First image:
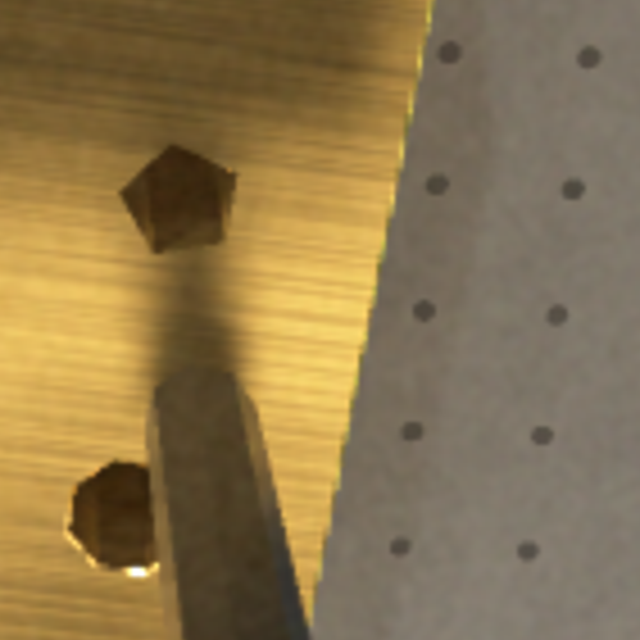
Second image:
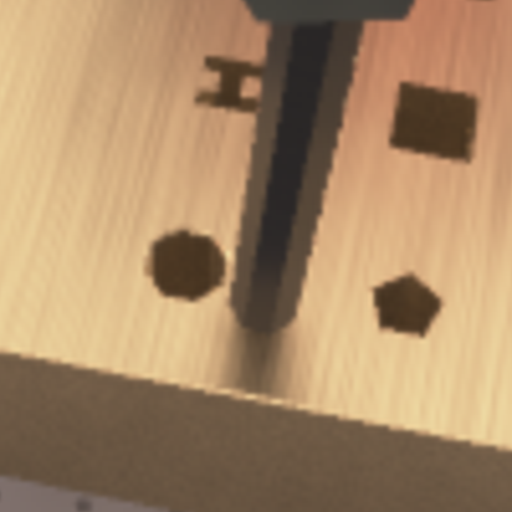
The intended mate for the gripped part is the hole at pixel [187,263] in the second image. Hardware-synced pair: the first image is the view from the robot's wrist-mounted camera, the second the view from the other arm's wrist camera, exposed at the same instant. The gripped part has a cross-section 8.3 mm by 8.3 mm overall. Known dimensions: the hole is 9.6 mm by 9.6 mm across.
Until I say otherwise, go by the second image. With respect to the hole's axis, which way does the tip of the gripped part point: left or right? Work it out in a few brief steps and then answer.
Tip at (264, 303)
50 mm back along its center line: (311, 60)
If it were straight, that would be at (290, 51)
The difference has a component of 21.3 px right
At about 10.66 px/mm, that's 21.3 / 10.66 = 2.0 mm
Its back end leans asin(2.0 / 50) = 2° that way, so its tip points left
Final answer: Left
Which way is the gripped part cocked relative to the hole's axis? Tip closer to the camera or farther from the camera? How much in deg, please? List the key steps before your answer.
If it were straight, the gripped part would be seen about 28° from end-on
It's seen about 28° from end-on
Its back end leans 28 - 28 = 0°
Final answer: 0°
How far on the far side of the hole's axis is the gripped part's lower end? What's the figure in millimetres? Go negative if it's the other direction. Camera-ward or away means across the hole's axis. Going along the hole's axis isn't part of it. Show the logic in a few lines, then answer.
The second image: tip at (264, 303), hole at (187, 263)
The first image: tip at (200, 414), hole at (130, 518)
Let g be the gap along the axis, d the offset away from the second image's camera, and s the offset to the right in the second image
s ≈ 9.7 mm
In the second image it looks -4.7 mm out along the axis: 0.5 g + 0.87 d - 0.04 s = -4.7
In the first image it looks 5.8 mm across the axis (right is positive): -1.0 d + 0.03 s = 5.8
Solving: g = 1.0 mm, d = -5.5 mm
Final answer: -5.5
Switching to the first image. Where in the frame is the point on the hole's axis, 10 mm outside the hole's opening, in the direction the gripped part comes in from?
(132, 582)
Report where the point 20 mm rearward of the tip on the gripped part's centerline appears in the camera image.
(219, 531)
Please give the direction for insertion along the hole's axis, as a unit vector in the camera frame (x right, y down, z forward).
[-0.02, -0.34, 0.94]
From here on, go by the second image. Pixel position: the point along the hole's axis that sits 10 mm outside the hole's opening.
(187, 221)
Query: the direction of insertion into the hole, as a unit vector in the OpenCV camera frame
[0.01, 0.44, 0.90]
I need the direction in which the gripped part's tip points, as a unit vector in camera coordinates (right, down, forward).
[-0.03, 0.42, 0.91]
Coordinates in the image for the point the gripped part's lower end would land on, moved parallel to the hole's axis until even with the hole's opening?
(263, 307)
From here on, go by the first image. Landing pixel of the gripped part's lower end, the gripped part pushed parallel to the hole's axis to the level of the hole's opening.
(199, 408)
